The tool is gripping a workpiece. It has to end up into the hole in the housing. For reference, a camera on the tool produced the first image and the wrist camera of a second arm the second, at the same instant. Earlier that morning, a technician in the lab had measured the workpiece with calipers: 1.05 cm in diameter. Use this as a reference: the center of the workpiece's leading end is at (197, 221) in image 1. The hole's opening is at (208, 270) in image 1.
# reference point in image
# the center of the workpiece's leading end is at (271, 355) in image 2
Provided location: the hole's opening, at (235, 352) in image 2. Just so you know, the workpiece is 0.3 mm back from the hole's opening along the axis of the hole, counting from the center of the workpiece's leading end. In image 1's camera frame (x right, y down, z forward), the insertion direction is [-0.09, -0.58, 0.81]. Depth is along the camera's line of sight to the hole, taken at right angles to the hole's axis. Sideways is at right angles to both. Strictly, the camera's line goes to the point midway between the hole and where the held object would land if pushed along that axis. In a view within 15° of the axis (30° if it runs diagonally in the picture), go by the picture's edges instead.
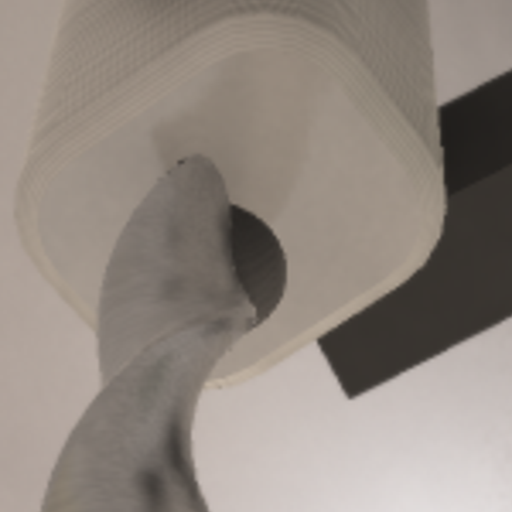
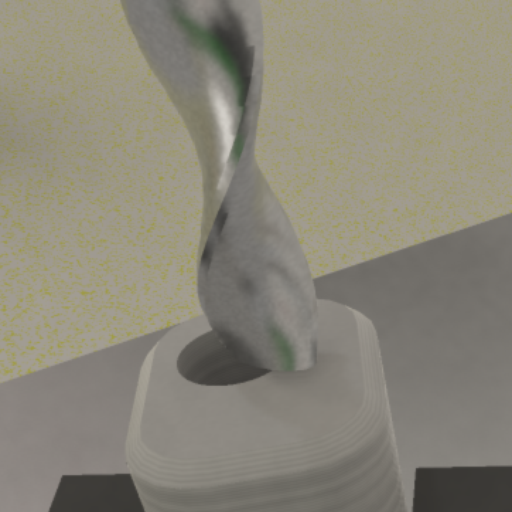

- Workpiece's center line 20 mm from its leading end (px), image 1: (166, 367)
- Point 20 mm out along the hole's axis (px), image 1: (196, 412)
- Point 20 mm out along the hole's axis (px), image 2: (182, 162)
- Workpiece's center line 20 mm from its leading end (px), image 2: (226, 157)
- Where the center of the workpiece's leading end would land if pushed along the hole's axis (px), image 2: (272, 357)
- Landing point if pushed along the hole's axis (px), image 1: (198, 219)

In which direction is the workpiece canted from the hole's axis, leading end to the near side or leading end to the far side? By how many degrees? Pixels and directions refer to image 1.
Near side, 2°

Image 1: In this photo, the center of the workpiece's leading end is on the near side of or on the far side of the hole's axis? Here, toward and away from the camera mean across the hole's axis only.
Near side

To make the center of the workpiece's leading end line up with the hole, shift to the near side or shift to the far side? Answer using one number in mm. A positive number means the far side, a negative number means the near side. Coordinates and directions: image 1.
3.9

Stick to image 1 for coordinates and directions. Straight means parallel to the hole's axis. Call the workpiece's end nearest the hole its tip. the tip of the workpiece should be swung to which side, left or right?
left
